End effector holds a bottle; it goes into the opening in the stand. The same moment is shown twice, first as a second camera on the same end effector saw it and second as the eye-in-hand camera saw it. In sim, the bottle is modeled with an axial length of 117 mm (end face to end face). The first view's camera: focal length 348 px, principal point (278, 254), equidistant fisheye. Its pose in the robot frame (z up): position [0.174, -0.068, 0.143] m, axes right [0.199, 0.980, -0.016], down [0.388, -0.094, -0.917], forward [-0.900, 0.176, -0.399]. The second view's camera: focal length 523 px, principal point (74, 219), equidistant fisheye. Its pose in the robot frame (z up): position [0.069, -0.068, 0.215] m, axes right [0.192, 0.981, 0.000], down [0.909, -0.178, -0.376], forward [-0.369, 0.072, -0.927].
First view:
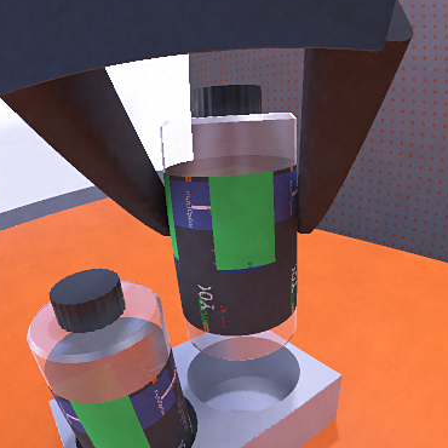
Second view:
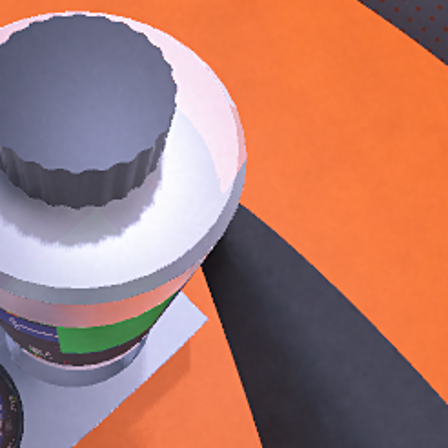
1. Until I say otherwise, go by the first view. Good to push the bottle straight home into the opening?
Yes. It's lined up and straight, so slide it straight in.
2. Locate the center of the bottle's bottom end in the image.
(241, 327)
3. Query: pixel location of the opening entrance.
(243, 370)
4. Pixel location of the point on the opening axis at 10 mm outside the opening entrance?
(241, 357)
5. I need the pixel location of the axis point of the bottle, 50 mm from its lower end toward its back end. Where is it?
(234, 237)
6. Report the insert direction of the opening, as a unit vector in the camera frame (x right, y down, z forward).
[0.02, 0.92, 0.40]
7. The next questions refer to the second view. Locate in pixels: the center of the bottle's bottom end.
(77, 289)
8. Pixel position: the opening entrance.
(73, 307)
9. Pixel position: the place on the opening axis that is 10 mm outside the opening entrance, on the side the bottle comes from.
(73, 302)
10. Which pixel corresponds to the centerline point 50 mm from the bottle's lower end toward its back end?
(77, 241)
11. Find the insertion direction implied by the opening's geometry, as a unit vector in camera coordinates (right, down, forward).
[0.00, 0.38, 0.93]
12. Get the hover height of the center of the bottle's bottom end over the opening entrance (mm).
31.0 mm
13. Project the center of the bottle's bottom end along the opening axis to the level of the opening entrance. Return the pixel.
(76, 307)
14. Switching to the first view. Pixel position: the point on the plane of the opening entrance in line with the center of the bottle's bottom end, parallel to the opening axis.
(245, 370)
